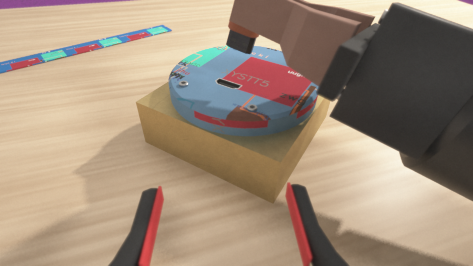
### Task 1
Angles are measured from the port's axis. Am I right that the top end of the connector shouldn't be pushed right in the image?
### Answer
Yes

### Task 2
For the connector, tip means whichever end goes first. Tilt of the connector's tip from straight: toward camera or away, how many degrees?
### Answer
Toward, 5.8°

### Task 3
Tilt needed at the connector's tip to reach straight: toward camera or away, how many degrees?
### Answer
Away, 5.8°

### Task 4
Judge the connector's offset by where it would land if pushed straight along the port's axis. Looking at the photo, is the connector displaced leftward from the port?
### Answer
No
